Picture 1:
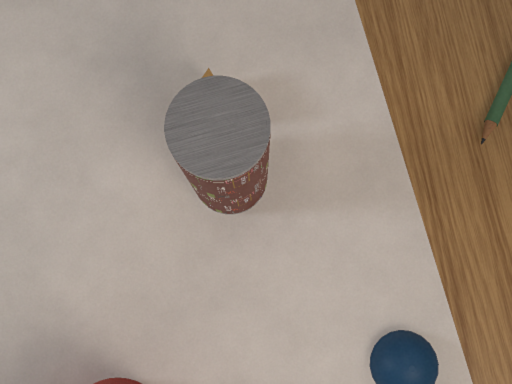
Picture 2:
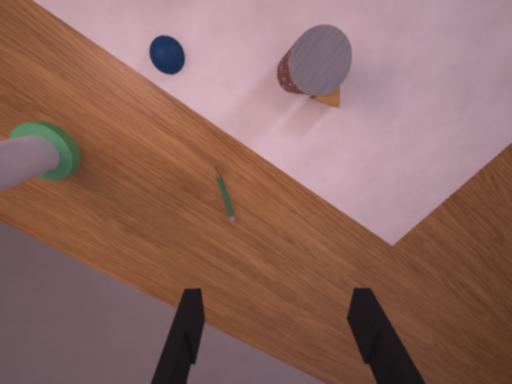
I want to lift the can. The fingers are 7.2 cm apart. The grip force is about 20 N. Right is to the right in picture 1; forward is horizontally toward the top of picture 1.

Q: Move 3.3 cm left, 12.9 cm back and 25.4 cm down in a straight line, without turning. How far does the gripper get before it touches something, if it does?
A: All the way
